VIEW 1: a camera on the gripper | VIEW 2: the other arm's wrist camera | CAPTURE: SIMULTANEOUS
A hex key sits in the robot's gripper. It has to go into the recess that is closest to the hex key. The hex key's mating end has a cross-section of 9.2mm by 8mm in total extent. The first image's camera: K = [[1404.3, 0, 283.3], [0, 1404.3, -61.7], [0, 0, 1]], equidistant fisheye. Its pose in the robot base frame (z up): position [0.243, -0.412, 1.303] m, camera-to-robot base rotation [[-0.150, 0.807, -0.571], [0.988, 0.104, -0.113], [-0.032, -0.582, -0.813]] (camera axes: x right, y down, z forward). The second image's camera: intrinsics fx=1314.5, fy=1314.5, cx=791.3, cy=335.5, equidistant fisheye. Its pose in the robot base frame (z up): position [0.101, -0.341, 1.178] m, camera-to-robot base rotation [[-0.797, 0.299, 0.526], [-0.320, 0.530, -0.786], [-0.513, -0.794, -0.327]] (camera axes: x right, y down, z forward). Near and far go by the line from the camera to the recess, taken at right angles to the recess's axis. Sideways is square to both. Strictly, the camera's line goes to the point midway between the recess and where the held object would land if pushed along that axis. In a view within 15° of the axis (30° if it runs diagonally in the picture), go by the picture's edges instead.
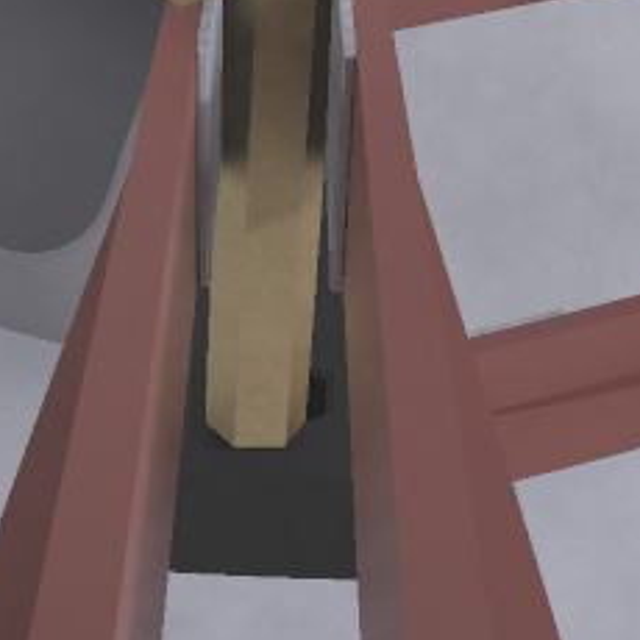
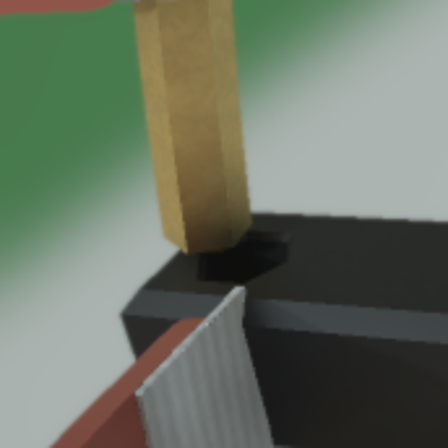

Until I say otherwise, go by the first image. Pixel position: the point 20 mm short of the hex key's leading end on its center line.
[266, 236]
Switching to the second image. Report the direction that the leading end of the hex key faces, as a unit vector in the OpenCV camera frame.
[-0.12, 0.81, 0.57]
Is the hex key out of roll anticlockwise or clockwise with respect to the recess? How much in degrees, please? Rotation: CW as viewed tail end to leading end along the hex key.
24 degrees clockwise
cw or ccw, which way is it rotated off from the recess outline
cw
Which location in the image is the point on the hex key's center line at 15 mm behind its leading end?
[191, 99]
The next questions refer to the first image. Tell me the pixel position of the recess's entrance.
[282, 390]
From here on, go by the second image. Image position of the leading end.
[208, 235]
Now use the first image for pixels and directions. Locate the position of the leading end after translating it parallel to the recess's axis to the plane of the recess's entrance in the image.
[255, 431]
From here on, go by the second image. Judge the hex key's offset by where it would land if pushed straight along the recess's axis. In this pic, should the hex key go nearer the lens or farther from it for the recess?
Nearer
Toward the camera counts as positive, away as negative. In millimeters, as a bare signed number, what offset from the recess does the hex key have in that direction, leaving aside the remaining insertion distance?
-6
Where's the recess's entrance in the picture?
[245, 256]
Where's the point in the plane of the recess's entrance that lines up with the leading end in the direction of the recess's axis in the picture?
[210, 240]
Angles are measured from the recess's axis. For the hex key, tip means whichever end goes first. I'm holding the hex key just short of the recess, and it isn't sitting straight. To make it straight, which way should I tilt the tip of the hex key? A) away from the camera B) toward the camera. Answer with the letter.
B
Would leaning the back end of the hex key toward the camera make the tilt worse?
Yes
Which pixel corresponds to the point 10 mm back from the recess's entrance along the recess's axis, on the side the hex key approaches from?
[221, 163]
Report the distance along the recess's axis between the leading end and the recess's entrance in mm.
1 mm
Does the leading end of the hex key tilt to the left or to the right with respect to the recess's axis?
Left
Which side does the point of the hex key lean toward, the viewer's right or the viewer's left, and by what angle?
The viewer's left, 7°
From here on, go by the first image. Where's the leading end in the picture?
[255, 426]
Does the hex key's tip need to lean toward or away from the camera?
It needs to lean away from the camera.
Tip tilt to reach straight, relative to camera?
9° away from the camera.
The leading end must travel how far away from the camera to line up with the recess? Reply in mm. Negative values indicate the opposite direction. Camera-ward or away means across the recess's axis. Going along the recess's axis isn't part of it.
6
